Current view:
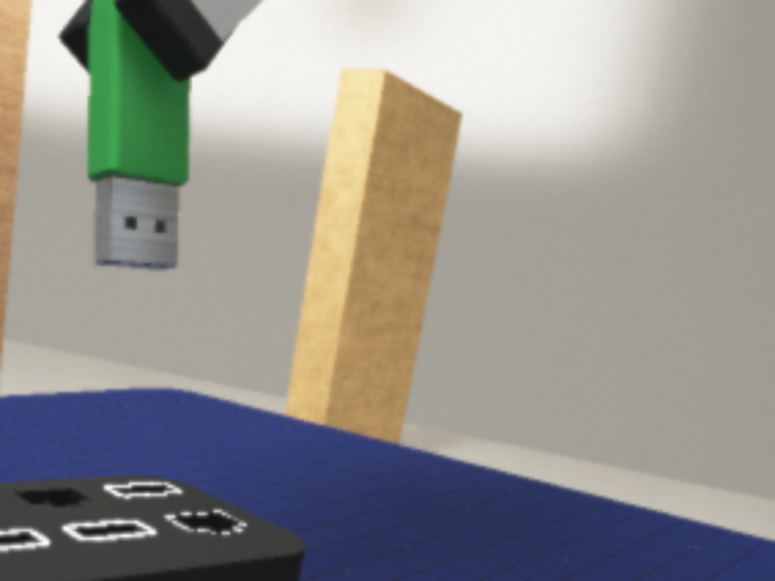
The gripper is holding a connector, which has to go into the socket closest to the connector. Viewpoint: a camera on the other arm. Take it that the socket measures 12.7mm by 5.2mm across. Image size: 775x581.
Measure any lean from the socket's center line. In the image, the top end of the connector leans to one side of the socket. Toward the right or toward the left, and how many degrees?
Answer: Toward the left, 5.6°
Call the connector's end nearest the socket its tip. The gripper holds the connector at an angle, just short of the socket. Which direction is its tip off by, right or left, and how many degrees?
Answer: Right, 5.6 degrees
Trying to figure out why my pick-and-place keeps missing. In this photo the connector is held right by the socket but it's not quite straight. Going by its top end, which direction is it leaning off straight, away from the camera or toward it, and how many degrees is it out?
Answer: Away from the camera, 8.3°
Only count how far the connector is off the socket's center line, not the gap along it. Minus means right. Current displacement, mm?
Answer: 1 mm
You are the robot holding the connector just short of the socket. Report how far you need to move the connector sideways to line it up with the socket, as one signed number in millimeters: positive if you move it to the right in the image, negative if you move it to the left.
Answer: +1 mm
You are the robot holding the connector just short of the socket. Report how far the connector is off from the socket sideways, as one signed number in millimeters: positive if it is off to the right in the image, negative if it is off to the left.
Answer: -1 mm
